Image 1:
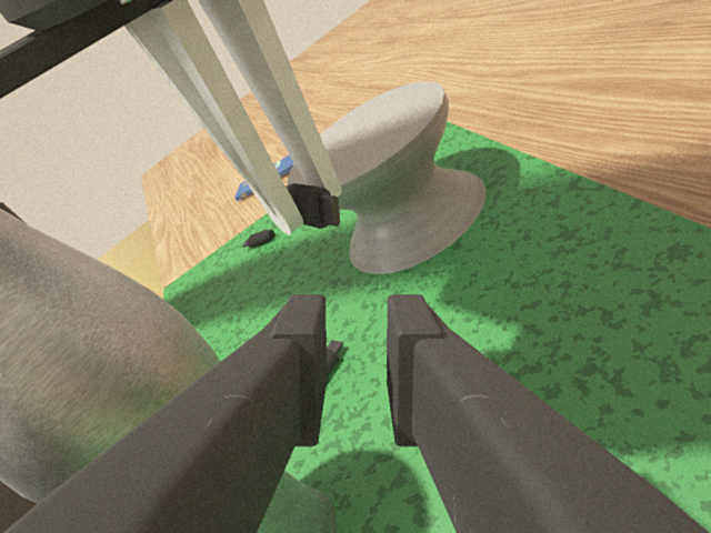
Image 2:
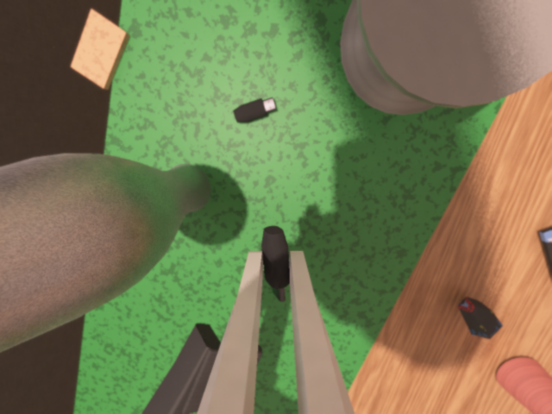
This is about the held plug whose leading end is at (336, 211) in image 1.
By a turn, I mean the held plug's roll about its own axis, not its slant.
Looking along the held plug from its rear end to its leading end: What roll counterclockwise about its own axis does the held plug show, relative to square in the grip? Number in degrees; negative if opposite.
27
